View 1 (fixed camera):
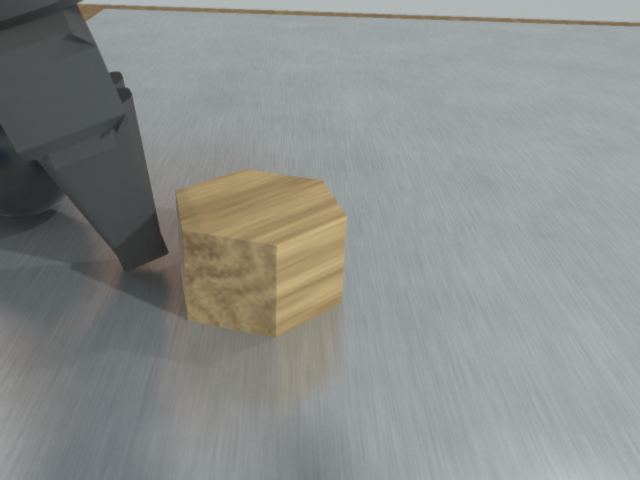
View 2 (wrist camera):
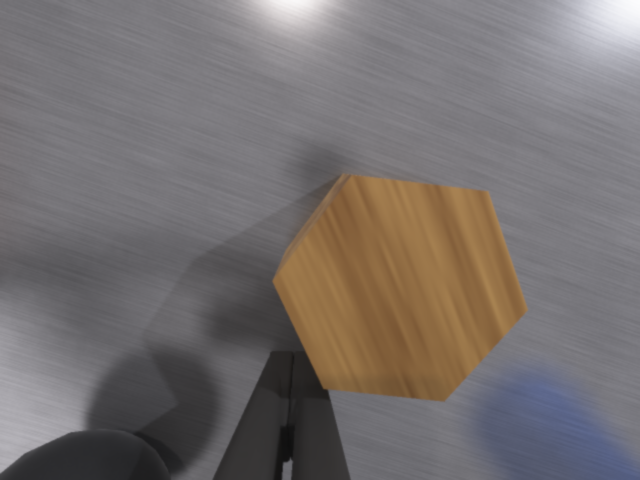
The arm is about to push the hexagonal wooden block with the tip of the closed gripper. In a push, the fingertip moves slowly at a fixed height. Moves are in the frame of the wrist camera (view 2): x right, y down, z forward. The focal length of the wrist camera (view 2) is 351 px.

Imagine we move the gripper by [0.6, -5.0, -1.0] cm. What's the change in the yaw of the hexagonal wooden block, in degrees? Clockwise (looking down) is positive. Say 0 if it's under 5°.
45
